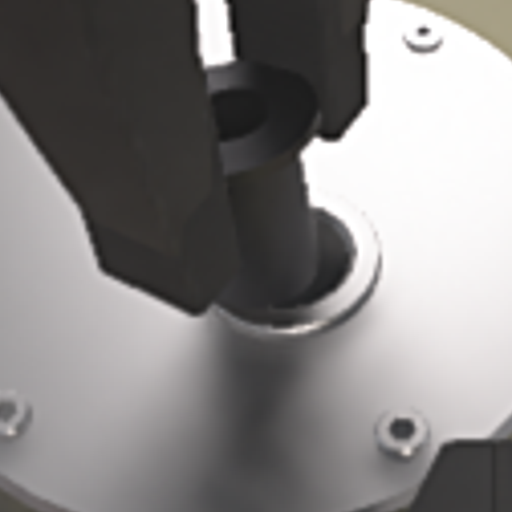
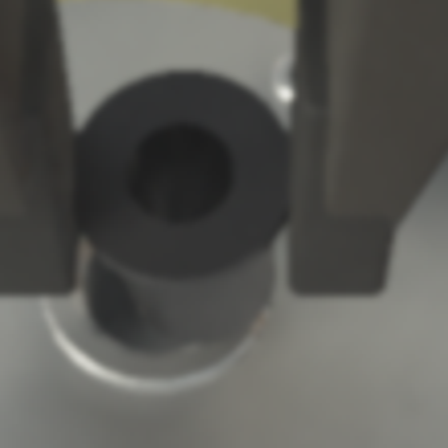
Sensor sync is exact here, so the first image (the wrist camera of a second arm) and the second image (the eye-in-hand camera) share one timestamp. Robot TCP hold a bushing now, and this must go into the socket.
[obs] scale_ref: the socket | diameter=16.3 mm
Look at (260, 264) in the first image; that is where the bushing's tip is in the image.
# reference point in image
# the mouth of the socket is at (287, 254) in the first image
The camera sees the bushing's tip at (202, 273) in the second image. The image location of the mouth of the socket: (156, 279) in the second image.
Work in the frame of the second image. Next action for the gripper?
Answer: Tilt the bushing's top 4° right and 6° away from the camera, pivoting on its lower end. Move the bushing 4.9 mm left and 1.1 mm away from the camera. Then slide it straight in.
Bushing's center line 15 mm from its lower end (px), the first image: (240, 177)
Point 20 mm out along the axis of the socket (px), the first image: (273, 151)
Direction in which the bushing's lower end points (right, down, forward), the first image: [0.02, 0.70, 0.71]
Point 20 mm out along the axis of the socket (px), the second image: (149, 182)
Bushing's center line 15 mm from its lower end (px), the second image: (189, 215)
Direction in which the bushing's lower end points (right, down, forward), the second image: [0.06, 0.26, 0.96]
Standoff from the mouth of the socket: 2.9 mm
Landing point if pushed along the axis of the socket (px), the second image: (202, 286)
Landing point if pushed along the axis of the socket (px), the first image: (262, 278)
